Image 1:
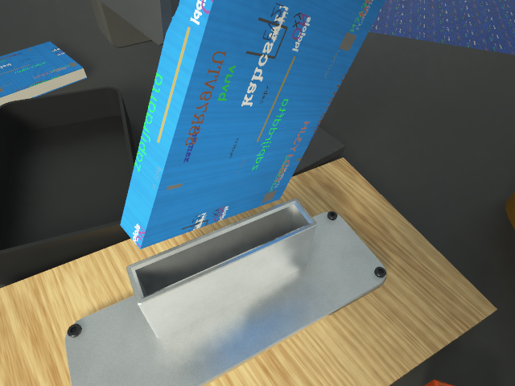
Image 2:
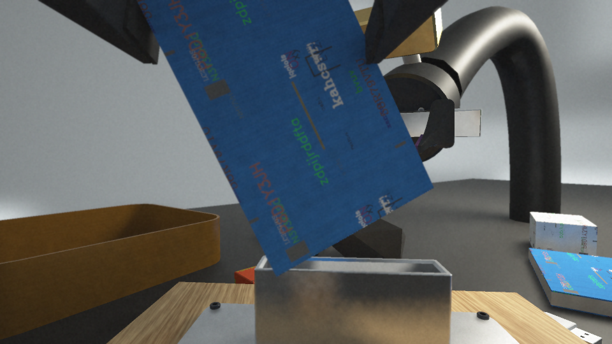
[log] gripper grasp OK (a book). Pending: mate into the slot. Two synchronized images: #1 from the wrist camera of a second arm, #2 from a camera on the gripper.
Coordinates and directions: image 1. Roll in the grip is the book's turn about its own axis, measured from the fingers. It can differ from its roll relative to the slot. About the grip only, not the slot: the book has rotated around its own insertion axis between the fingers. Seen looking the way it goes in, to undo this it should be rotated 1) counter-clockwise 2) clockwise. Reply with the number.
2
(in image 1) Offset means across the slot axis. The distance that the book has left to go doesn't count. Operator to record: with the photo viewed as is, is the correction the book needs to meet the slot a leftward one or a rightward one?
Rightward
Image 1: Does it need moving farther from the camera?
No.
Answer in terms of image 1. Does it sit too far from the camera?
Yes.
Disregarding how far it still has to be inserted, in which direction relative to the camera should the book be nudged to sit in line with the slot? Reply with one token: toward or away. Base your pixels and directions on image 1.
toward
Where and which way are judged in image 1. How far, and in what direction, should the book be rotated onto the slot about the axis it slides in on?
17 degrees clockwise
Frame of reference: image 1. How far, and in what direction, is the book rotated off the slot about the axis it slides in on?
17 degrees counterclockwise
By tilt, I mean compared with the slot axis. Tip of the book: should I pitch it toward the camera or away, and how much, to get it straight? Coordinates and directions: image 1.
Away, 13°
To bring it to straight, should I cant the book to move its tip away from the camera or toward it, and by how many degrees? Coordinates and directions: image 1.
Tip away from the camera, 13°
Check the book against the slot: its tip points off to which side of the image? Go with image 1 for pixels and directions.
Left
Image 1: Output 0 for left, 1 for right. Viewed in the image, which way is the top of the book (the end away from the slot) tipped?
1
